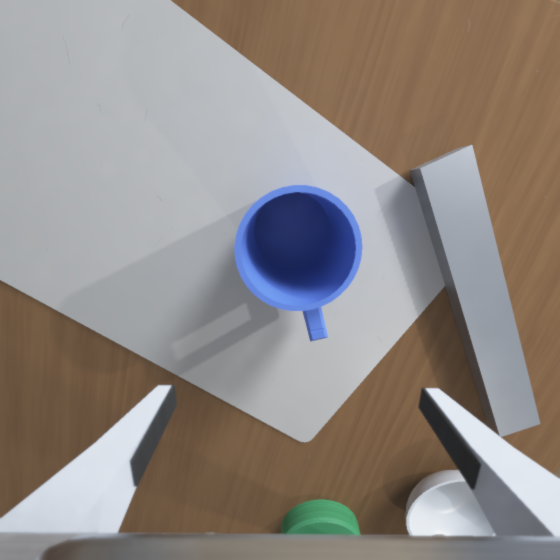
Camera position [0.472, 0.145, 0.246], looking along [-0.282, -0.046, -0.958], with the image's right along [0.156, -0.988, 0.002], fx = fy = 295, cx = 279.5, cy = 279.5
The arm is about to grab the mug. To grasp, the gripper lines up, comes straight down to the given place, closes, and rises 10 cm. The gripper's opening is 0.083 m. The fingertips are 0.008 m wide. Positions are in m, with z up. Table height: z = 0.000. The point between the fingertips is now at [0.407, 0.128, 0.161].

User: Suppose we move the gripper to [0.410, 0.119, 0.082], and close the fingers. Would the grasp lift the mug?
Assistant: No
